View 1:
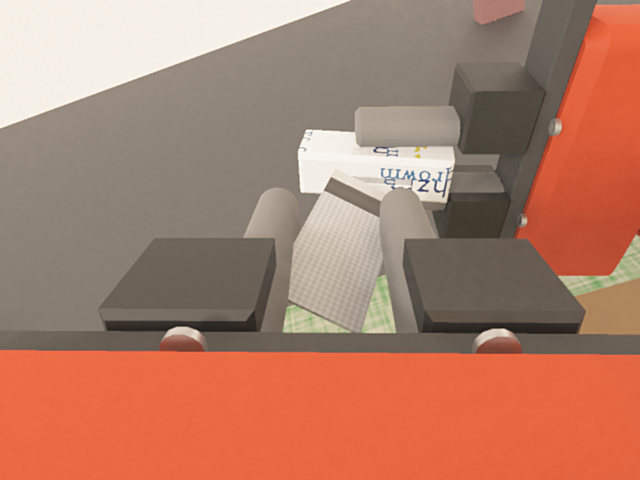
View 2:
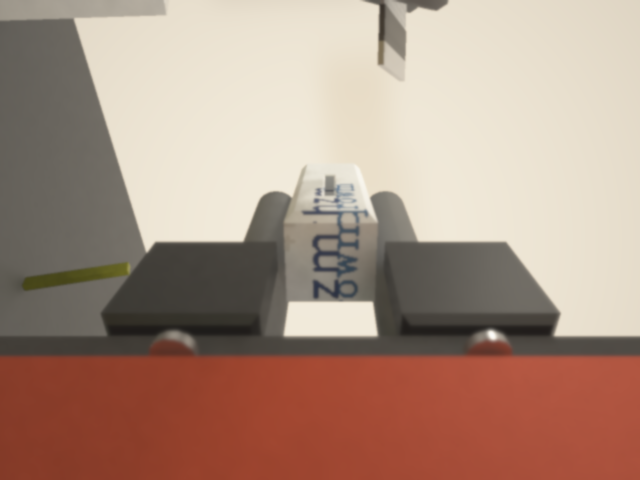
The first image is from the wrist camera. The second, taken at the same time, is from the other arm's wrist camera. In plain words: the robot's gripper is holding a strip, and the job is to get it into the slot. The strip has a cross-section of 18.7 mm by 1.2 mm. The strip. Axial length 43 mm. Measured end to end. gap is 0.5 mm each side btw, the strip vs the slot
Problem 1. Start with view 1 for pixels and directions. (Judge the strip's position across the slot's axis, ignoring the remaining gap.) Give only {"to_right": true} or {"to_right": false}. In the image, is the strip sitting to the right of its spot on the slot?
{"to_right": false}
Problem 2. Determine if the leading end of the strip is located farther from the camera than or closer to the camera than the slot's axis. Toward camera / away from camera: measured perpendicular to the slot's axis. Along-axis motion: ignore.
closer
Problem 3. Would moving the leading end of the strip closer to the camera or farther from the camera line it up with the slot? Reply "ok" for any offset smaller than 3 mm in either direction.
farther
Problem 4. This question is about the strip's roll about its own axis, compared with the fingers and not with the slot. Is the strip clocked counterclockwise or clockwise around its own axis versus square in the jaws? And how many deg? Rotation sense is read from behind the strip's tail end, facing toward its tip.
clockwise, 21°
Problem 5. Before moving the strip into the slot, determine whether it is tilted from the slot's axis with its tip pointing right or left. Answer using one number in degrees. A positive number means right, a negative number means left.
9
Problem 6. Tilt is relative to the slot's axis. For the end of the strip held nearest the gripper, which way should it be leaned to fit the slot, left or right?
right
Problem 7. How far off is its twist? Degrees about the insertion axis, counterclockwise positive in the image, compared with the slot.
-21
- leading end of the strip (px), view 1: (367, 186)
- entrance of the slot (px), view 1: (379, 181)
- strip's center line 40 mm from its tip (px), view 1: (319, 299)
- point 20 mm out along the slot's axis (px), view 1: (375, 221)
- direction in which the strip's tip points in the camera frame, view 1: [0.29, -0.63, 0.73]
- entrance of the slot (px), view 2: (329, 183)
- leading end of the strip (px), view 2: (392, 74)
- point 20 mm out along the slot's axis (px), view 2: (329, 81)
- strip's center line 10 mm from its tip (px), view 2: (394, 19)
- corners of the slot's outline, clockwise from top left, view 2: (325, 174), (334, 174), (334, 195), (323, 195)
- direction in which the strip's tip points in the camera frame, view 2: [-0.01, 0.98, 0.20]
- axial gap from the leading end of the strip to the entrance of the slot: 21 mm
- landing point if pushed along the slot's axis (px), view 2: (387, 181)
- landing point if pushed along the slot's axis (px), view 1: (372, 145)
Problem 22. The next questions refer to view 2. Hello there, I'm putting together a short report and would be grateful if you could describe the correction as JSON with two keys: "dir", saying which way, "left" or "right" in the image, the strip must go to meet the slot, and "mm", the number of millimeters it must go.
{"dir": "left", "mm": 12}
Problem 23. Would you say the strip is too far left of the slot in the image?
No
